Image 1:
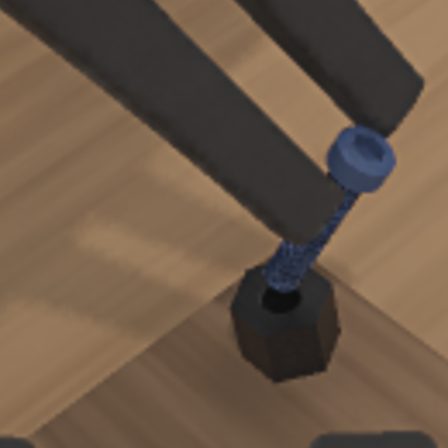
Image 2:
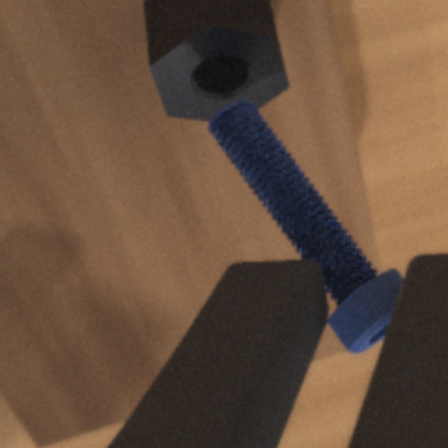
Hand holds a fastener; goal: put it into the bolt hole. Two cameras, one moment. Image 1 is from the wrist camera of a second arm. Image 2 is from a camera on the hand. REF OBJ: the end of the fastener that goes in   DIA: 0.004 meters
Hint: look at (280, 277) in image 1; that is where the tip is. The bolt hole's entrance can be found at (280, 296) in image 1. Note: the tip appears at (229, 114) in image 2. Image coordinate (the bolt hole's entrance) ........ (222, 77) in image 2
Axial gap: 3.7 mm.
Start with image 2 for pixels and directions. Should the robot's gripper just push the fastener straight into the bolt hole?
Not yet. Swing the fastener's tail end 23 degrees left and 21 degrees closer to the camera, pivoting on its tip. Move the fastener 0.7 mm closer to the camera. Then slide it straight in.
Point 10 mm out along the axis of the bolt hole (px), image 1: (267, 233)
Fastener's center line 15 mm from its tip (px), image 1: (341, 188)
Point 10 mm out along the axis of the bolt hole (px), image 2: (236, 167)
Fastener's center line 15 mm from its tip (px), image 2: (338, 263)
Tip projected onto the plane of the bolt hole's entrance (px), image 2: (223, 83)
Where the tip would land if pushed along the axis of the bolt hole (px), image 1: (285, 299)
